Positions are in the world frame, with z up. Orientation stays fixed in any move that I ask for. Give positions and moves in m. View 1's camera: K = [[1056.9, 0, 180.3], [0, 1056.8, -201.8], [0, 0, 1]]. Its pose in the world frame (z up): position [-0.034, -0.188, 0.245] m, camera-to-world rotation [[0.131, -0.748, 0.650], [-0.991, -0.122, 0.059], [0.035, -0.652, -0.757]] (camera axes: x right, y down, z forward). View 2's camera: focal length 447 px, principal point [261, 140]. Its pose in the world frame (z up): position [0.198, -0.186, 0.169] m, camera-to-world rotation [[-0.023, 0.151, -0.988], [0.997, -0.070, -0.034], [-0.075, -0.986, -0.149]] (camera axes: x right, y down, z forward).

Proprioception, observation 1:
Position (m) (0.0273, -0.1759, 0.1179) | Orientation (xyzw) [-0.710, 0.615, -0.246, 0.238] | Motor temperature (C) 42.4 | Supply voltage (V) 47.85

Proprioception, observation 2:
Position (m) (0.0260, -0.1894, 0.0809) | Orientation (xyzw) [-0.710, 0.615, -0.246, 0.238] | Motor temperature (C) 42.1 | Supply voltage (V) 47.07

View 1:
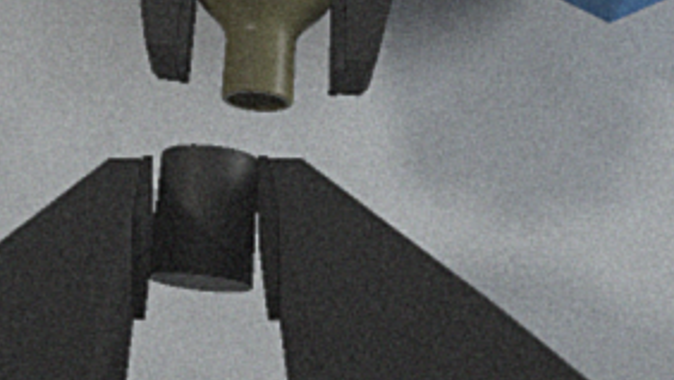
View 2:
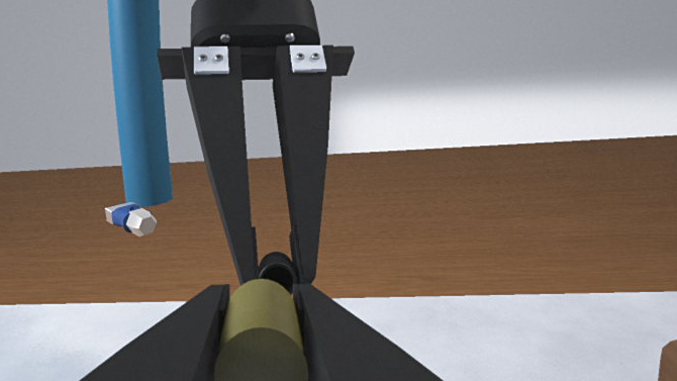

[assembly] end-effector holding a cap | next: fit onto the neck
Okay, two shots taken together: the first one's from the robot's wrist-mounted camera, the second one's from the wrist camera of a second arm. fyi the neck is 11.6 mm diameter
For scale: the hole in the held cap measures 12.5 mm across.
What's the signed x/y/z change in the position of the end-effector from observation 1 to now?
(-0.0013, -0.0135, -0.0370)
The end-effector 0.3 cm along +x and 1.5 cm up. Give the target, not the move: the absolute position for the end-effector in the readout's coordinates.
(0.0290, -0.1894, 0.0959)
